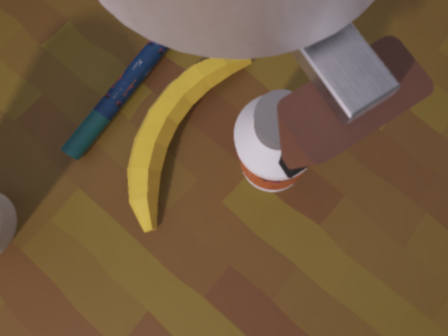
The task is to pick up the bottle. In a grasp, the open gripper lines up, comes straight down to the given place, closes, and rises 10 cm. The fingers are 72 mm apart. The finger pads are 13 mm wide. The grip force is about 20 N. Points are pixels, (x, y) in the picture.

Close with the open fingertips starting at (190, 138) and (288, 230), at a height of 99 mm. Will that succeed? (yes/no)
no
